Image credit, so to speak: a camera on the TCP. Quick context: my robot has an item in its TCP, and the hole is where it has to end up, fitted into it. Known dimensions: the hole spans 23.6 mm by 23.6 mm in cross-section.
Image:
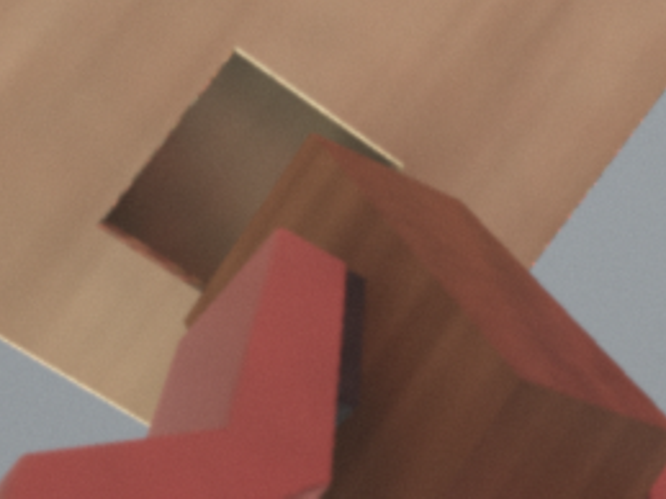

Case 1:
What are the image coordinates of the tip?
x=328, y=258

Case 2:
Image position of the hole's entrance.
x=254, y=195

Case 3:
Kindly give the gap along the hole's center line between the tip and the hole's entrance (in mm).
7.8

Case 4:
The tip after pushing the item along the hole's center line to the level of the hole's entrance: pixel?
x=316, y=229

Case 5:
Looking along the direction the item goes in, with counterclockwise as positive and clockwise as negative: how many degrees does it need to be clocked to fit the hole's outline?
-5°

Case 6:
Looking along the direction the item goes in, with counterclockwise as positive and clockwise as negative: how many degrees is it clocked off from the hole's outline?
5°

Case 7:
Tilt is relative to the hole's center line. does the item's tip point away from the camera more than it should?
no

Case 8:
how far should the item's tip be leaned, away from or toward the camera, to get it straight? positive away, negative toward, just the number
+17°

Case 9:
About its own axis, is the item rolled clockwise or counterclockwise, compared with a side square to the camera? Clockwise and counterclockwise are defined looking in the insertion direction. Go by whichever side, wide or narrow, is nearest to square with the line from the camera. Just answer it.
Counterclockwise

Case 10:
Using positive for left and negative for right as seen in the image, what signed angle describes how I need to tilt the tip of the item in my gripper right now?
-10°

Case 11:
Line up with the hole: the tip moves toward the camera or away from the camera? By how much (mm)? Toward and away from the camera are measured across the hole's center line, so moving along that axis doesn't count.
6.7 mm toward

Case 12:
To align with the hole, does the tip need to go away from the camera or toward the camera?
Toward
